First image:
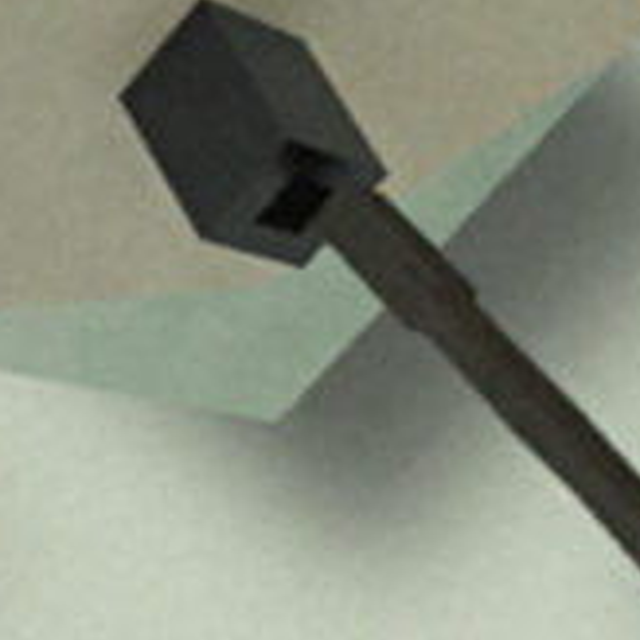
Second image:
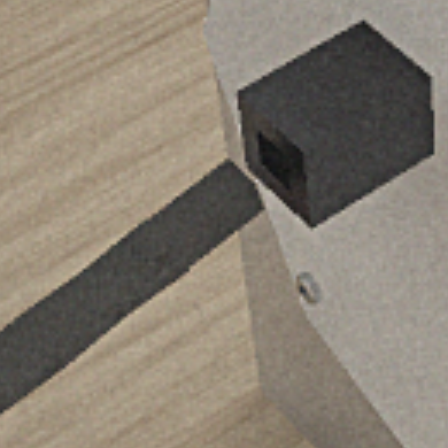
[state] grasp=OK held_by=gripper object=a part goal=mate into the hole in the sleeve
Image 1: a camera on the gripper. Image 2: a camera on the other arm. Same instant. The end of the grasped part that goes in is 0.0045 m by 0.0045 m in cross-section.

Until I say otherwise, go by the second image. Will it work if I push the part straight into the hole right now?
Not yet. Swing the part's back end 7° up in the image and 8° closer to the camera, pivoting on its tip. Move the part 1 mm up in the image and 3 mm closer to the camera. Then push it straight in.
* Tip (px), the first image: [347, 208]
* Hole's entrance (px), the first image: [296, 206]
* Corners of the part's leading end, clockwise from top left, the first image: [342, 177], [383, 191], [351, 238], [310, 225]
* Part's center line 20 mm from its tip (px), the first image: [494, 365]
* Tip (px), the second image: [247, 183]
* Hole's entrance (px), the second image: [274, 161]
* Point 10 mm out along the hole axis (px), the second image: [192, 209]
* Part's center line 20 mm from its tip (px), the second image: [89, 304]
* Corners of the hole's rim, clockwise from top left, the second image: [256, 128], [287, 157], [291, 193], [260, 164]
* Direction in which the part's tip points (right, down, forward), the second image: [0.75, -0.61, 0.26]
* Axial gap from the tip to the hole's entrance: 2 mm
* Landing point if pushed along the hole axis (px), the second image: [267, 171]
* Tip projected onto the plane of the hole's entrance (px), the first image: [333, 186]
